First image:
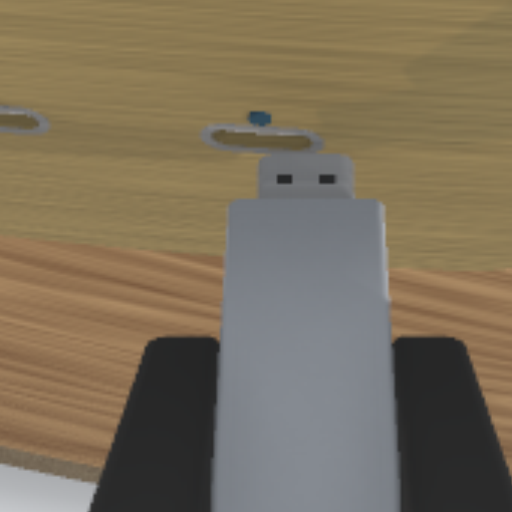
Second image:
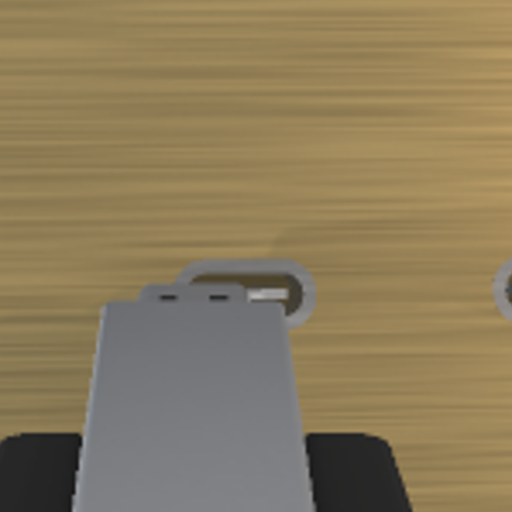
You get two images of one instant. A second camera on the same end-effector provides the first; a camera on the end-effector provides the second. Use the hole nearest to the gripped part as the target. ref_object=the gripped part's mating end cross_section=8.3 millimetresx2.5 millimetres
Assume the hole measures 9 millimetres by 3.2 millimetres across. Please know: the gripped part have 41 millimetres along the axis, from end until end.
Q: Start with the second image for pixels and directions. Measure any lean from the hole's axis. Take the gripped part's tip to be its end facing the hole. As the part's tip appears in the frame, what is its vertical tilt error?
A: Tip tilted up
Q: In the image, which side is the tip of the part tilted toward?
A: Right
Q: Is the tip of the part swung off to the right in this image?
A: Yes.
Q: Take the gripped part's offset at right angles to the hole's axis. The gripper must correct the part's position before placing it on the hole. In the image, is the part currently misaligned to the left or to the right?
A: To the left
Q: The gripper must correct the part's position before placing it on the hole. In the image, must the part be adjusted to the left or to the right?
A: To the right
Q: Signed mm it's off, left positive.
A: 4.0 mm
